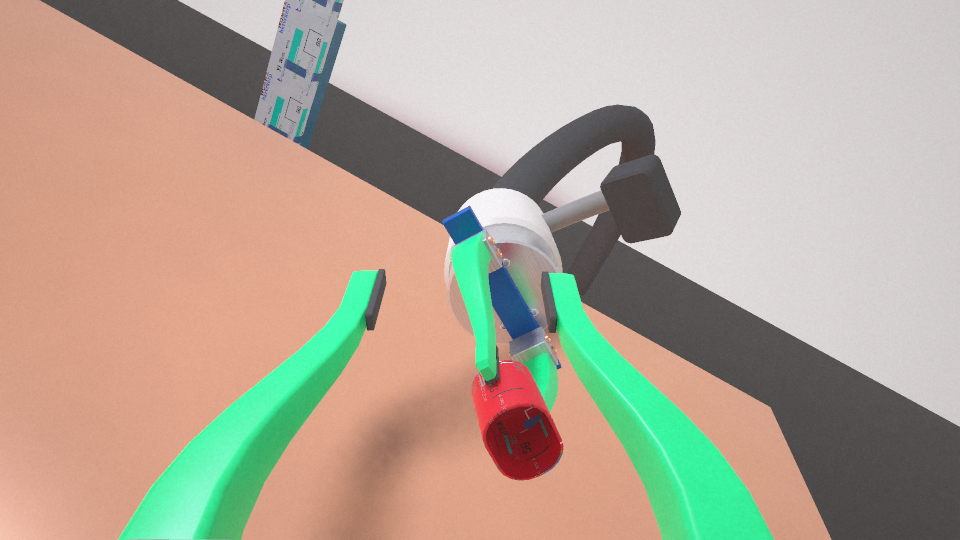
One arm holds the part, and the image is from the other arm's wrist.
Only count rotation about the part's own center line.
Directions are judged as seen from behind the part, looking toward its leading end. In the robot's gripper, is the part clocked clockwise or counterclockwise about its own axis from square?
Counterclockwise
